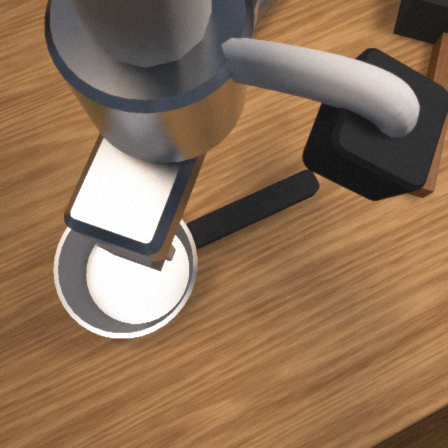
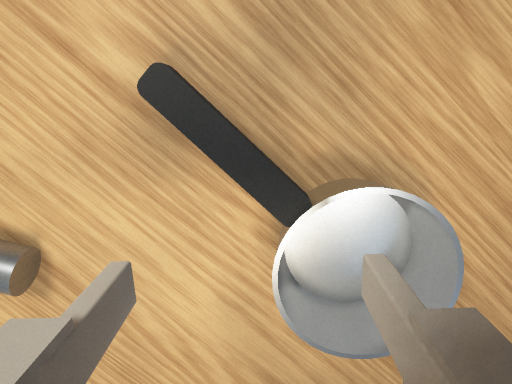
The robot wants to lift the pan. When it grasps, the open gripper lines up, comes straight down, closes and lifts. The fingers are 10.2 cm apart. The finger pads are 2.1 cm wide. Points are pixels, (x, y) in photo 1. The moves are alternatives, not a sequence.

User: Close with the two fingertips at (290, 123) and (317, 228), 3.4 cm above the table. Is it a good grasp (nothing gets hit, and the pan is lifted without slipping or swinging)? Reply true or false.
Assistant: false

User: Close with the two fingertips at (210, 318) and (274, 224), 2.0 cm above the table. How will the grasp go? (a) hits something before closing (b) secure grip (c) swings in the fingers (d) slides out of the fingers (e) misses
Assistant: a

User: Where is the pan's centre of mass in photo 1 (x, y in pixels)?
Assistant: (143, 263)
